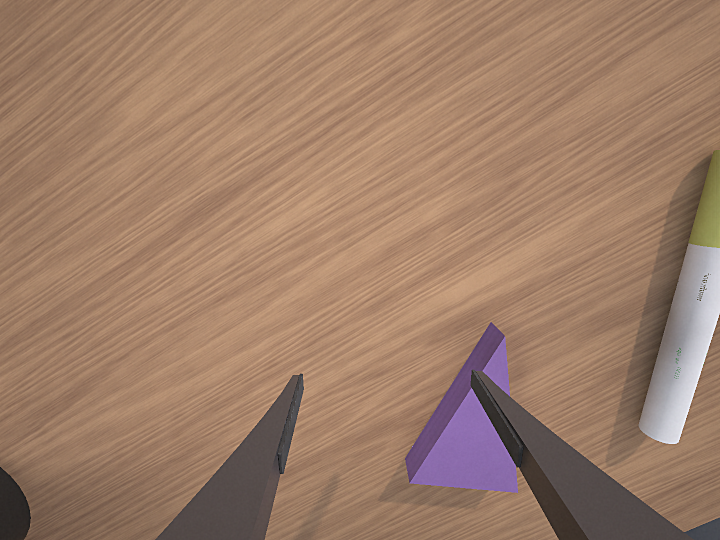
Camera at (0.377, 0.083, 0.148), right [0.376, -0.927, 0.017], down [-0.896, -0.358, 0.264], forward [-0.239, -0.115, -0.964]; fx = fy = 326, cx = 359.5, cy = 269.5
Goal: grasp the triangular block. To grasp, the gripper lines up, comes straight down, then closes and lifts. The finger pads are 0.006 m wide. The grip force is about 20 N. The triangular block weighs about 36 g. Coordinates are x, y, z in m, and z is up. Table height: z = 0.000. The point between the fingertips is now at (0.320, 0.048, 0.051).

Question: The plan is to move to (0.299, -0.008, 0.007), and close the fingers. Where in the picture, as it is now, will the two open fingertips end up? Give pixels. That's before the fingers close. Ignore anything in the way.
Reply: (408, 399) and (520, 396)

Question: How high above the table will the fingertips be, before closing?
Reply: 0.007 m

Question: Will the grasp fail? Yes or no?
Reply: No
